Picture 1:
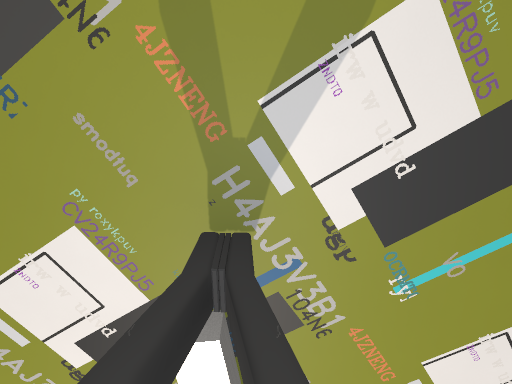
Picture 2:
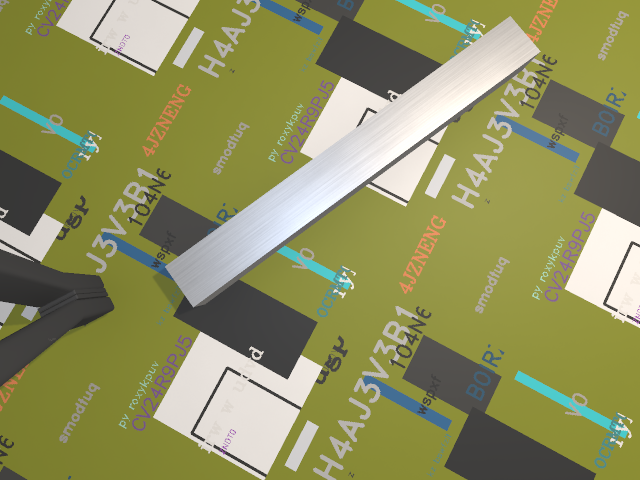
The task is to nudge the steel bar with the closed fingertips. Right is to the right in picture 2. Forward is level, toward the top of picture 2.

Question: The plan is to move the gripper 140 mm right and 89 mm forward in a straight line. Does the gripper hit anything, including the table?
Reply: Yes
